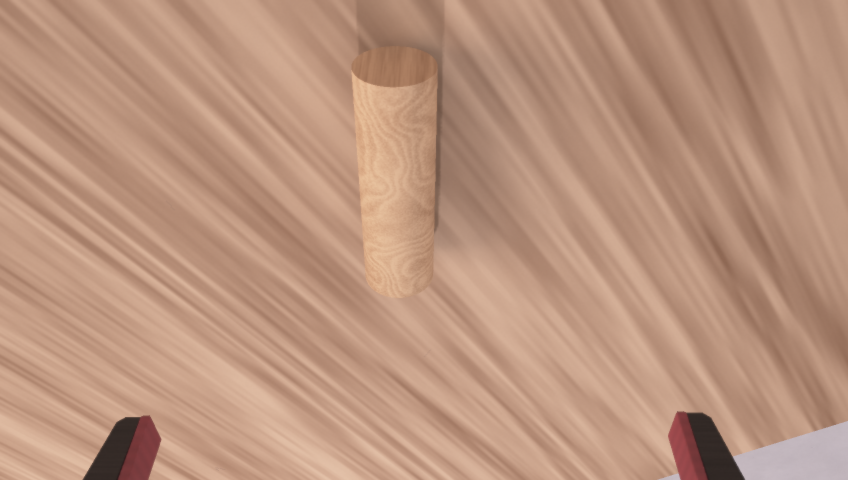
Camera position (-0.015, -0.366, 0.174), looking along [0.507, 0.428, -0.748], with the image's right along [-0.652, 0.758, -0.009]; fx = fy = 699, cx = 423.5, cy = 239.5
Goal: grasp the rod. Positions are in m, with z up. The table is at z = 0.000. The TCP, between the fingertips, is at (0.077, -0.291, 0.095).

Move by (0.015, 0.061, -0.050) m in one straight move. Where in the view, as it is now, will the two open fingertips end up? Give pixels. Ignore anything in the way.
(370, 380) and (711, 377)

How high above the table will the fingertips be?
0.046 m

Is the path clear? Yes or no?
Yes
